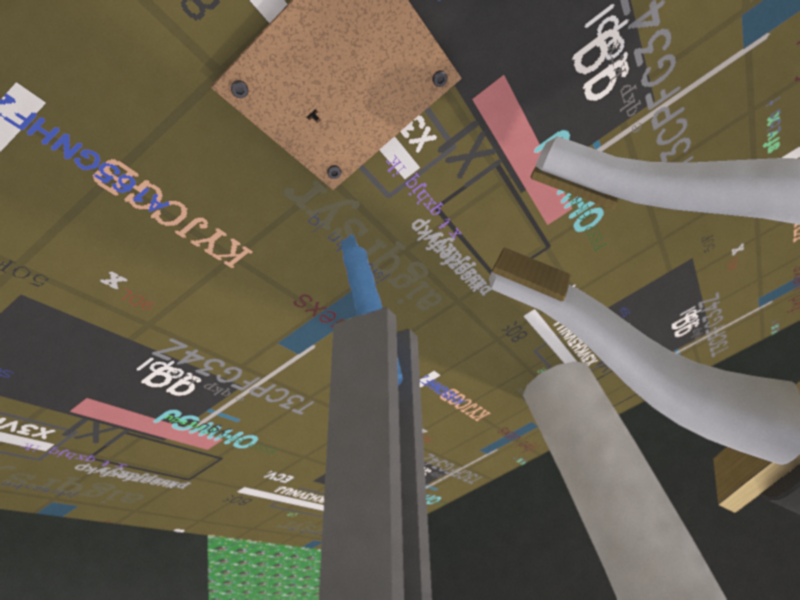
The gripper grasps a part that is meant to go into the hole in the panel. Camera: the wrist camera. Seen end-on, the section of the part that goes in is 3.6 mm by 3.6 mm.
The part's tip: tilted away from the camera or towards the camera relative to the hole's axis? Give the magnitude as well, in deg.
away, 3 degrees

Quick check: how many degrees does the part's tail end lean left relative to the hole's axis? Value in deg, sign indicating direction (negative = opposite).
1

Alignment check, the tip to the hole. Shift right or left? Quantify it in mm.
right, 1 mm

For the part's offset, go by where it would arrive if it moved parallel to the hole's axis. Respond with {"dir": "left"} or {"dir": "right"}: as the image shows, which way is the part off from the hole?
{"dir": "left"}
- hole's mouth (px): [315, 117]
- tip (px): [351, 242]
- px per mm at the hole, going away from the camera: 3.0
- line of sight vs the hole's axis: 28 degrees
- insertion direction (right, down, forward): [-0.27, -0.72, 0.65]
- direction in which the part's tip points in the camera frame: [-0.23, -0.69, 0.68]
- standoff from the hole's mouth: 62 mm
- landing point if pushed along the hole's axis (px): [311, 117]
